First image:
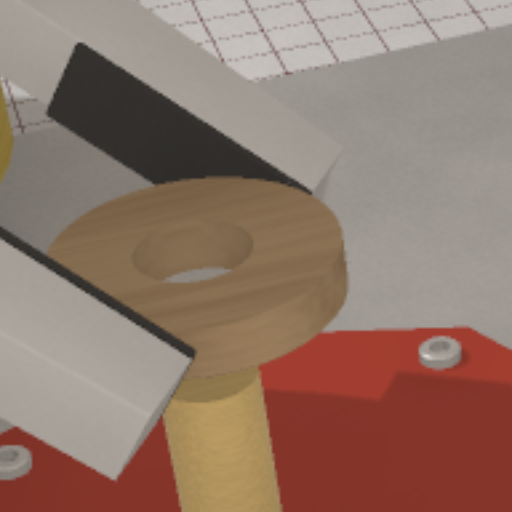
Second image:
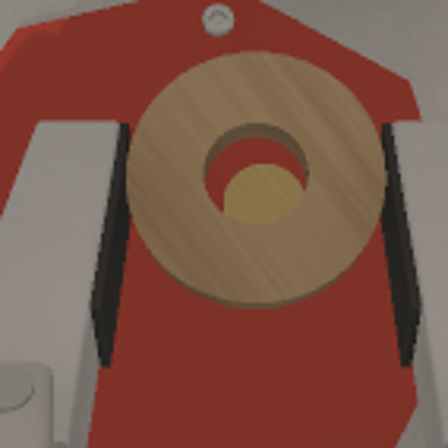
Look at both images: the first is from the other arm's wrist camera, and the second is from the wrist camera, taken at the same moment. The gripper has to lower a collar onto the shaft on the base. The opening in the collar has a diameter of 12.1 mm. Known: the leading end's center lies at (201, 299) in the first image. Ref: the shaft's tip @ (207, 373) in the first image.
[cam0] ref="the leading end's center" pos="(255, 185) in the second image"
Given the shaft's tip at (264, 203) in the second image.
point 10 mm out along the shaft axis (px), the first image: (192, 289)
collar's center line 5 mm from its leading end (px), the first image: (193, 255)
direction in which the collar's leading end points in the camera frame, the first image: [0.06, 0.77, 0.63]
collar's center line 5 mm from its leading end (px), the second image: (255, 174)
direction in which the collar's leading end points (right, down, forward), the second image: [0.00, 0.29, 0.96]
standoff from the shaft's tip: 0.0083 m
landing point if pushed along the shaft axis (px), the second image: (255, 201)
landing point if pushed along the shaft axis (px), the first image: (213, 368)
